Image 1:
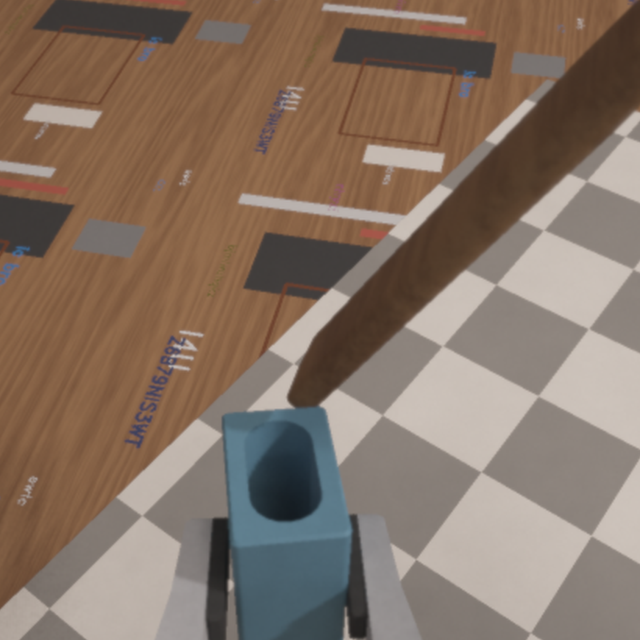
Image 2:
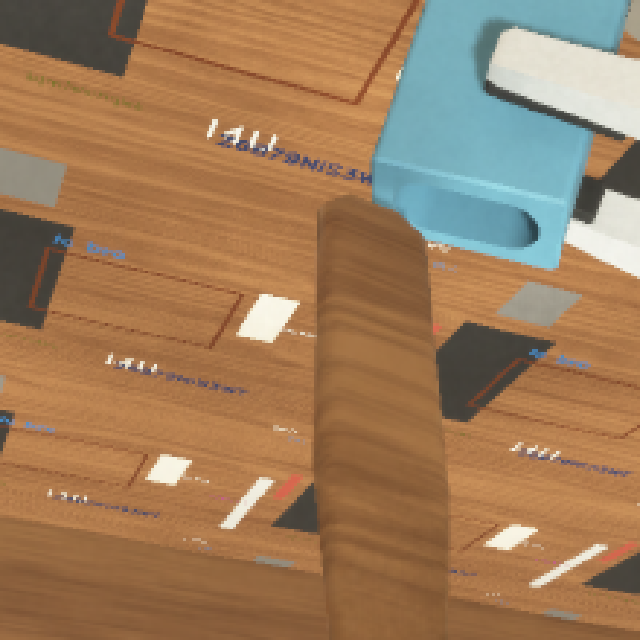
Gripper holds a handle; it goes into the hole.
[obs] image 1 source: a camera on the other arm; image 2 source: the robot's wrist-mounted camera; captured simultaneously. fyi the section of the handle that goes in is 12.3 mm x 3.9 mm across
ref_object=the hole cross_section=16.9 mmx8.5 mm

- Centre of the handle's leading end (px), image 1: [300, 385]
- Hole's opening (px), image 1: [282, 468]
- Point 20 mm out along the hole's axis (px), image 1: [280, 332]
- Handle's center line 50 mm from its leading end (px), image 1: [612, 77]
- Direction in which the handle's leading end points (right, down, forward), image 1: [-0.52, 0.48, 0.71]
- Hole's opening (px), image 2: [466, 217]
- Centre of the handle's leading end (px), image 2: [370, 212]
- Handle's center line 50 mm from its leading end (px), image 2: [382, 495]
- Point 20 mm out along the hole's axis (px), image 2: [418, 371]
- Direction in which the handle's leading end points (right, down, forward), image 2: [-0.03, -0.65, 0.76]
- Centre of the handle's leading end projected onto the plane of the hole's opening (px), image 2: [382, 179]
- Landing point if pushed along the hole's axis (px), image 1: [300, 412]

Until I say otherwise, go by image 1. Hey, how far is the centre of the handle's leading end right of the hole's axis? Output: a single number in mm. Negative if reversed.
2.3

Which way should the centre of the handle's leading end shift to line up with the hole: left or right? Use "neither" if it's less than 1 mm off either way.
Left

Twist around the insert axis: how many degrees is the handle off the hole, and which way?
21°, clockwise

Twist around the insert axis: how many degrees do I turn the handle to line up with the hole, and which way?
21°, counterclockwise

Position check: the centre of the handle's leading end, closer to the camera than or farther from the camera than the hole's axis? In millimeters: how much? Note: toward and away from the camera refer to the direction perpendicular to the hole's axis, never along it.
Farther, 10.0 mm

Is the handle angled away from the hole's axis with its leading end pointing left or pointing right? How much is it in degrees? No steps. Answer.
Left, 30°

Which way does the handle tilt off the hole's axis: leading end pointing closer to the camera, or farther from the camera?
Farther

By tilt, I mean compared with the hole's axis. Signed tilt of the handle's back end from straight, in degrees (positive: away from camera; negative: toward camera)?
-14°

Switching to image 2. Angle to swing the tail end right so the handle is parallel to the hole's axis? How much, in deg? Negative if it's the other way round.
-11

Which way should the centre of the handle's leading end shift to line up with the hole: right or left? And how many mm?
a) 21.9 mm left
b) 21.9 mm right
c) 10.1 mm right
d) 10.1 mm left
c

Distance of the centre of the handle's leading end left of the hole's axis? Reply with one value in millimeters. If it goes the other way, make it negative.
10.1
